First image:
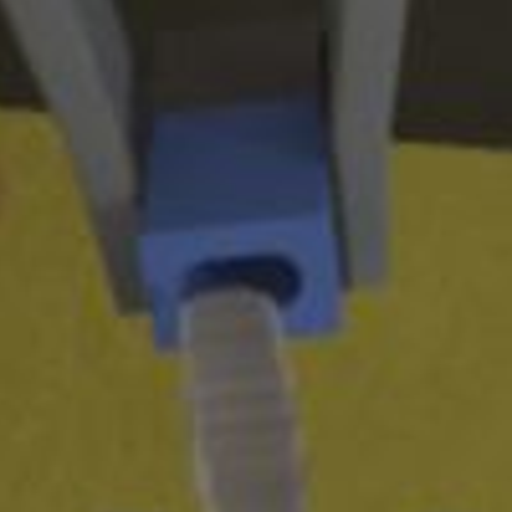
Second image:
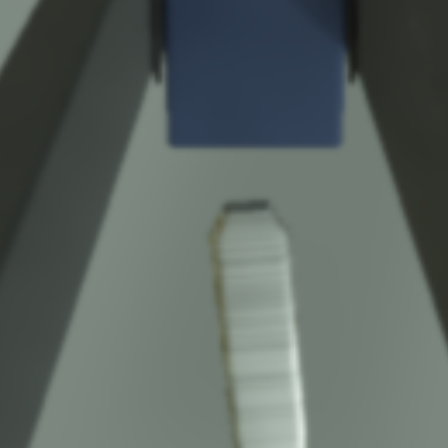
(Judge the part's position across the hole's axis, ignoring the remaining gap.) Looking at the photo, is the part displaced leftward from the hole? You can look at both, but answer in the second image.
Yes

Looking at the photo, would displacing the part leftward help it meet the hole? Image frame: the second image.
No

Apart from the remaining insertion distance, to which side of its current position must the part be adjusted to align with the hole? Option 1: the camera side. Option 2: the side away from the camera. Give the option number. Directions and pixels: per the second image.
2

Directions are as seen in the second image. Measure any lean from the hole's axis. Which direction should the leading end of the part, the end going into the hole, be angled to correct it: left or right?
right

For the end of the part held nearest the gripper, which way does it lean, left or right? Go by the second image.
right

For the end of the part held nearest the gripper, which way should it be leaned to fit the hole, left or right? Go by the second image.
left
